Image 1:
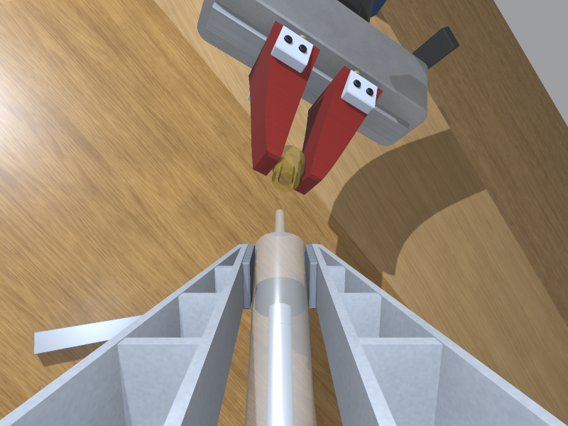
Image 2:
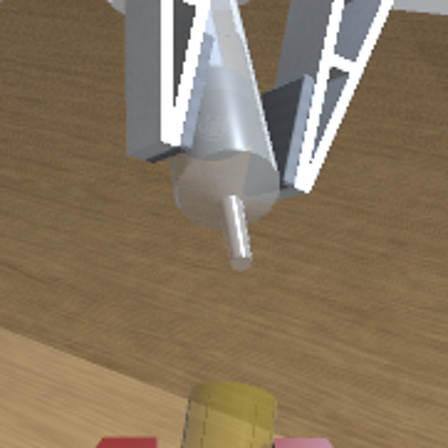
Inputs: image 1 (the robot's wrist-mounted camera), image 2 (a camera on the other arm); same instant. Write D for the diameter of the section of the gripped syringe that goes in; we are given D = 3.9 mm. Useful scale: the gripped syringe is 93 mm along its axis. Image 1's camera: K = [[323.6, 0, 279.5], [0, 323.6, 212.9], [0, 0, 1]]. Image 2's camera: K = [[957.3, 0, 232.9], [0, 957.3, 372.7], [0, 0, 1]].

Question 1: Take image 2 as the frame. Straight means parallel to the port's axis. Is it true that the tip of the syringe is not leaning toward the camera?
No

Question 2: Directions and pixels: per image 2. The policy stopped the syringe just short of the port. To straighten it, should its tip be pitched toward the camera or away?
Its tip should be pitched away from the camera.

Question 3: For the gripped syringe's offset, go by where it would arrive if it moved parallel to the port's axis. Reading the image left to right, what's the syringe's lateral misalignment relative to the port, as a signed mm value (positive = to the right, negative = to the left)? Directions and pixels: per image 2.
-1.4 mm

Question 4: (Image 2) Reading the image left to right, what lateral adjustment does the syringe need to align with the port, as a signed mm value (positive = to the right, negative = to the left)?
+1.4 mm

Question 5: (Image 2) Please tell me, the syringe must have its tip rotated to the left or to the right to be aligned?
To the left.

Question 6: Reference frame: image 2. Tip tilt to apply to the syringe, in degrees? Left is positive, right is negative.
+14°

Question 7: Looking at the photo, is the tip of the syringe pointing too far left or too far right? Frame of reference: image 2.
It's pointing too far right.

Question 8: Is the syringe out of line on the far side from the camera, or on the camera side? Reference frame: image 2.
On the far side from the camera, 3.1 mm.
